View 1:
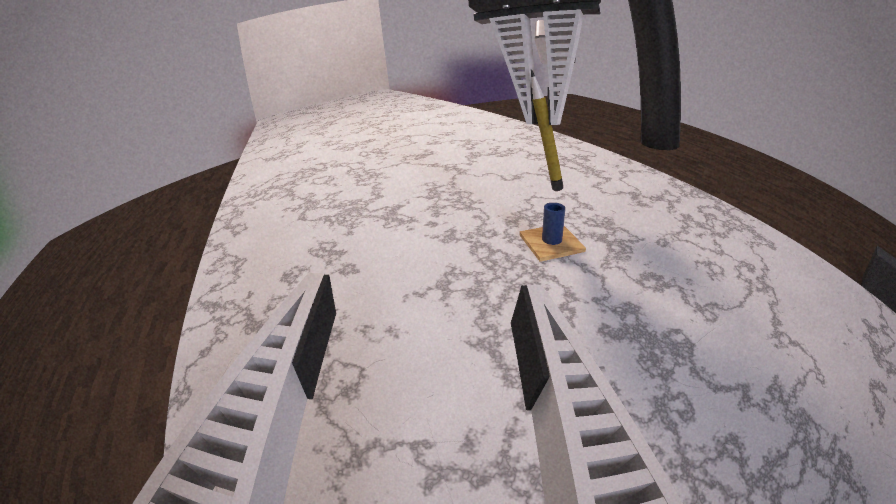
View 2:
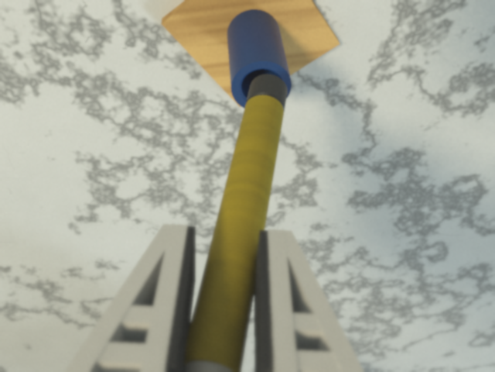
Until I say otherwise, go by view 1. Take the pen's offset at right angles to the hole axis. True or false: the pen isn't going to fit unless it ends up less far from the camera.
True

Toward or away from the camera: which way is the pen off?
Away from the camera

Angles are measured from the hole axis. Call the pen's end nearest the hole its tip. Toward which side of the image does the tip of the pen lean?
Right

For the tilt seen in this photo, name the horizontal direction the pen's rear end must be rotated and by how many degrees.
Right, 13.0°

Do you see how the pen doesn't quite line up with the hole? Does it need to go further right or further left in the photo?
It needs to go further left.
